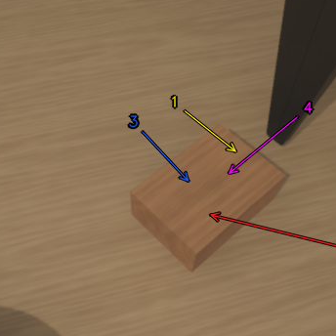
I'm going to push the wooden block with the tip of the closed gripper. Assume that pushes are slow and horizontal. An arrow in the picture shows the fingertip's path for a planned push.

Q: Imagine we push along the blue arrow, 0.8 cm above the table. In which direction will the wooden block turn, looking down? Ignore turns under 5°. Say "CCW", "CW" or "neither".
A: neither
